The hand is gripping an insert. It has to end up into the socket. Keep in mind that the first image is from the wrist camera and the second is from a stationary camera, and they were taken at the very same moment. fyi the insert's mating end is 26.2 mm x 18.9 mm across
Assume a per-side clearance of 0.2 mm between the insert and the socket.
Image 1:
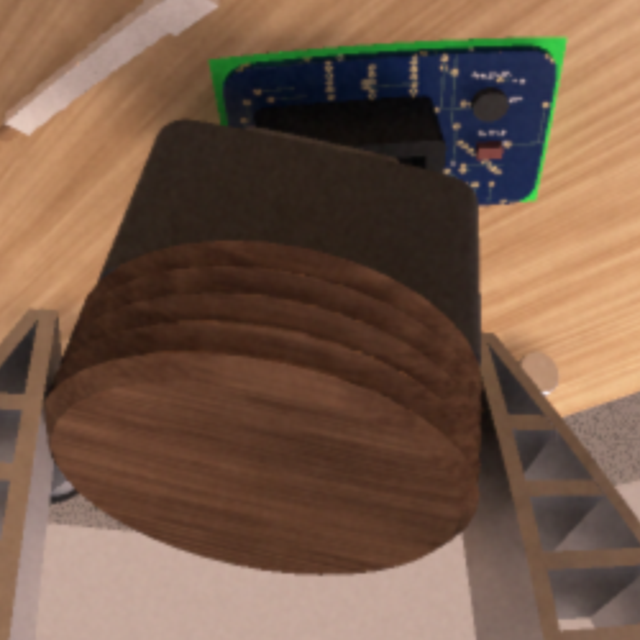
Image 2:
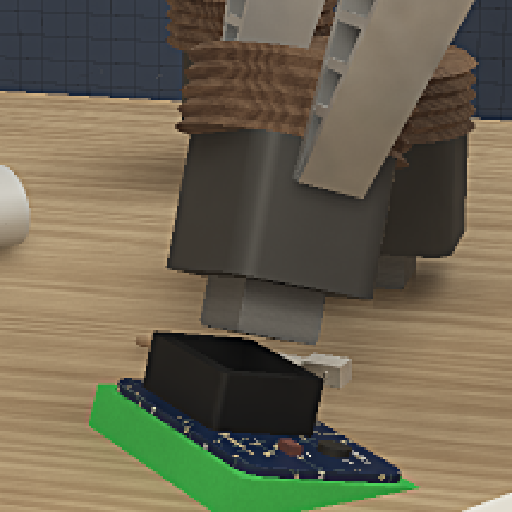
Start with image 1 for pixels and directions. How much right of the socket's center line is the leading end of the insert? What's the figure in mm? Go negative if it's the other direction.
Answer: -6.6

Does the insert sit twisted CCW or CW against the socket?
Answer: It sits twisted 13° CW.

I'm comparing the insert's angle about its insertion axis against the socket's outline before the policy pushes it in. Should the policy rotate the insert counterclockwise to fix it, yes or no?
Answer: Yes.

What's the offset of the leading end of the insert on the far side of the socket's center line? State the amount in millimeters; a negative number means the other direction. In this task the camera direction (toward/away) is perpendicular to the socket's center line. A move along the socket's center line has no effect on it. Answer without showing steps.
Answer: -9.1

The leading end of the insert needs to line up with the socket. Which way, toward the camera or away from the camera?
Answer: away

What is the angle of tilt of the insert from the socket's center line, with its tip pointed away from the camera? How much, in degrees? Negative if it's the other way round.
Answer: 6

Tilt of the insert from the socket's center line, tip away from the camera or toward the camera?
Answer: away

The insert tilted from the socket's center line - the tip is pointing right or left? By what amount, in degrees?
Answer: 11° right
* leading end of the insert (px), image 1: (313, 180)
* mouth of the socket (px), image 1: (353, 198)
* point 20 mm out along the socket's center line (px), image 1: (365, 283)
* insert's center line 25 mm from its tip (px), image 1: (294, 284)
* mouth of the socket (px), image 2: (237, 355)
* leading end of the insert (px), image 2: (257, 335)
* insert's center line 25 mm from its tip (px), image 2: (276, 225)
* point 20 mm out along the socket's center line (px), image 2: (255, 267)
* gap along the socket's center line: 3.1 mm
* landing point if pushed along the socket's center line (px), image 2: (254, 348)
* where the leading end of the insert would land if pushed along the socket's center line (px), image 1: (312, 168)

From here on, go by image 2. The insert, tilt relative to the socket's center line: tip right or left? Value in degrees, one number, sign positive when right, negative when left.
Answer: 2
